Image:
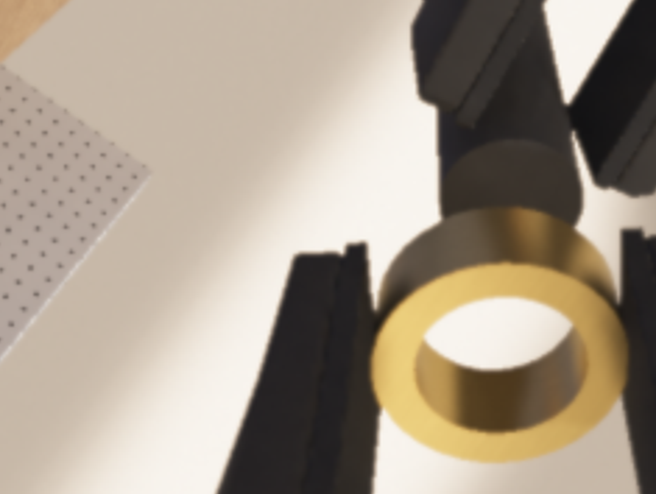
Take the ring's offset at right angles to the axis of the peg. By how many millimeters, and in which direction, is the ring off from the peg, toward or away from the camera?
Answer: 4 mm away from the camera

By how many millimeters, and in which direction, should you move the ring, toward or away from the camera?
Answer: 4 mm toward the camera

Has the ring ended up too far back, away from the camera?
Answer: Yes

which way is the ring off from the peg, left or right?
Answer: left

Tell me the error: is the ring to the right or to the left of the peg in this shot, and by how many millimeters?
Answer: To the left, 2 millimeters

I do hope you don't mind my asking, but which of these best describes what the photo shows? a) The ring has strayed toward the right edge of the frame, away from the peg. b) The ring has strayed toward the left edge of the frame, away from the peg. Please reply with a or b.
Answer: b
